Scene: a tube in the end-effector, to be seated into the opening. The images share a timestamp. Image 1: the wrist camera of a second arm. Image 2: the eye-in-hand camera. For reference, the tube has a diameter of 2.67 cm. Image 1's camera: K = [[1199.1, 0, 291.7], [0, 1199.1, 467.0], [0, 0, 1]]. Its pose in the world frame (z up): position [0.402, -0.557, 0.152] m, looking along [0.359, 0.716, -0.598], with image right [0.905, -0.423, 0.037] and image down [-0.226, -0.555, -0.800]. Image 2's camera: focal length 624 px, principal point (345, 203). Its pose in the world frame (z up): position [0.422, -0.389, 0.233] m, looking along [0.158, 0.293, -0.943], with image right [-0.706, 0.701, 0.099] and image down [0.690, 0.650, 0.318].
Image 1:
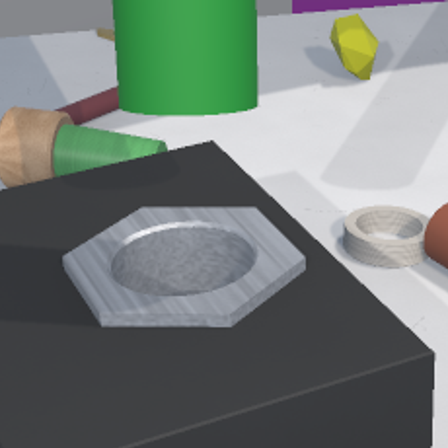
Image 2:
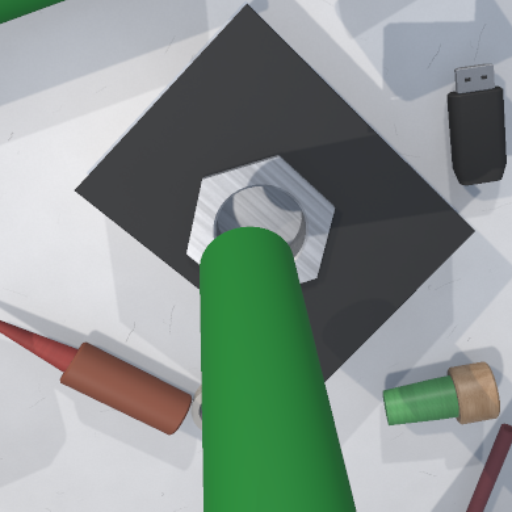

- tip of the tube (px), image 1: (188, 105)
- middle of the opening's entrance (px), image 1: (182, 257)
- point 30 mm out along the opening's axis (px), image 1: (166, 120)
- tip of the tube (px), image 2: (247, 266)
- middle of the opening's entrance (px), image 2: (261, 230)
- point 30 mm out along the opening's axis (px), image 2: (265, 261)
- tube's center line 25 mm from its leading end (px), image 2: (255, 323)
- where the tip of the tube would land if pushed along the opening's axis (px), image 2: (246, 231)
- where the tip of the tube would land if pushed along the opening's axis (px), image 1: (204, 259)

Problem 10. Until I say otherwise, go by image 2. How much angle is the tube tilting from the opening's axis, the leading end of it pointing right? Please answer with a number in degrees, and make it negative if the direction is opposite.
-2

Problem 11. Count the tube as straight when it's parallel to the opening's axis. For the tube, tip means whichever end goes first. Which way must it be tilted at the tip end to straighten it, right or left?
right

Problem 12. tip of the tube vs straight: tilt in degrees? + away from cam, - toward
-15°

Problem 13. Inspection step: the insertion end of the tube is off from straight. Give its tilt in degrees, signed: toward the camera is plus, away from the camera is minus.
15°

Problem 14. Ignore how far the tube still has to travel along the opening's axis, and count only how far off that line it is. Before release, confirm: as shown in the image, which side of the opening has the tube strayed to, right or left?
Left

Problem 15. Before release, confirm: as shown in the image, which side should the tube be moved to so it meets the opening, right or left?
Right
